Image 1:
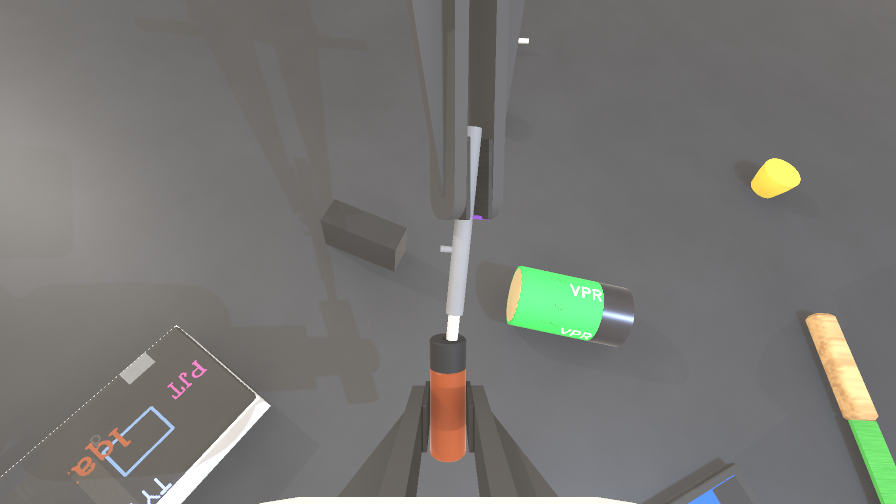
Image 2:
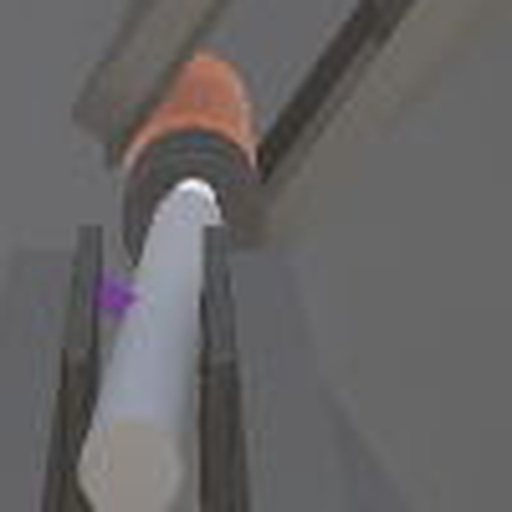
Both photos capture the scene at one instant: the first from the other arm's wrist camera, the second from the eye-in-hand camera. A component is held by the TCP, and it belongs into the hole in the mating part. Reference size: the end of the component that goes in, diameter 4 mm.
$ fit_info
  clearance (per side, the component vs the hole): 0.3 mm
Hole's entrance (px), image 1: (448, 338)
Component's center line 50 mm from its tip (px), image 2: (156, 359)
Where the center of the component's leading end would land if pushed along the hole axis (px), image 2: (193, 200)
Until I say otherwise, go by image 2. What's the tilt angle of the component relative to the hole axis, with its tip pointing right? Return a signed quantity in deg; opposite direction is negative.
3
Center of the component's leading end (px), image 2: (193, 201)
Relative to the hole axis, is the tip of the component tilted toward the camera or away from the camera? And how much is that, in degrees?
Away, 4°
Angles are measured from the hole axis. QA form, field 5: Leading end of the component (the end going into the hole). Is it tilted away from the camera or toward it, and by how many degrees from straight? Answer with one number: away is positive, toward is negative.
4°
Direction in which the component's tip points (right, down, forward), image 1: [-0.09, 0.98, 0.15]
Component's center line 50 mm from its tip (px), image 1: (466, 196)
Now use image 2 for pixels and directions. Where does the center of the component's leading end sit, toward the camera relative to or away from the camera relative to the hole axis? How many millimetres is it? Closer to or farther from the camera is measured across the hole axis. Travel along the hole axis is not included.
Toward, 2.4 mm
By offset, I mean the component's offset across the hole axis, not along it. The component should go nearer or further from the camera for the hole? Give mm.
Further, 2.4 mm.
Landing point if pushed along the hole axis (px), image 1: (451, 340)
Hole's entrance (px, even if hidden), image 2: (193, 226)
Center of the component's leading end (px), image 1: (451, 339)
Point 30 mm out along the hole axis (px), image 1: (448, 254)
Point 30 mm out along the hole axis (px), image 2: (197, 343)
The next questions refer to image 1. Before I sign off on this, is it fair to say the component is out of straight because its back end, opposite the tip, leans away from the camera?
No
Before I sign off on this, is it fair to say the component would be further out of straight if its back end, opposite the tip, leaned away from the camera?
No
